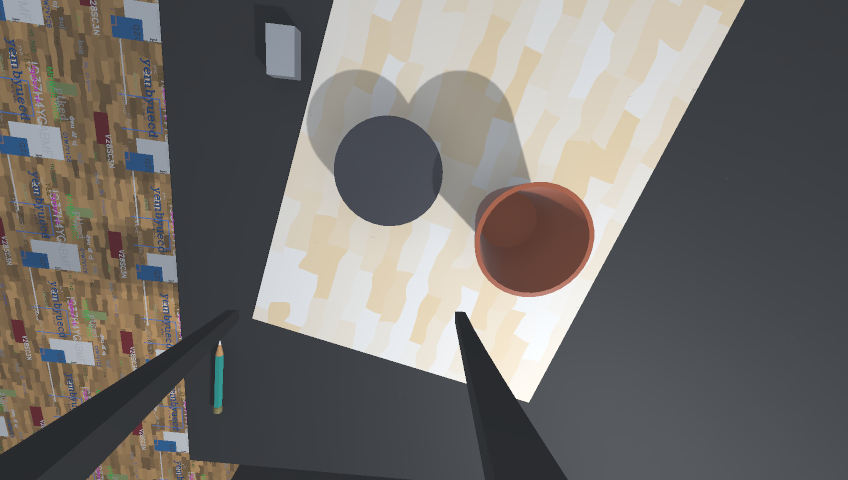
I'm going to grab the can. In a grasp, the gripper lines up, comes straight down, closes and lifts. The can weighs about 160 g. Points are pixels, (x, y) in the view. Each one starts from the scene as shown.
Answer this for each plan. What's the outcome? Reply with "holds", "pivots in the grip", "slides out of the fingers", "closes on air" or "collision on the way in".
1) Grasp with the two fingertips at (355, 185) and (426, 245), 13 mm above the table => collision on the way in
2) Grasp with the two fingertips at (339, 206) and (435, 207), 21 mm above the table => slides out of the fingers
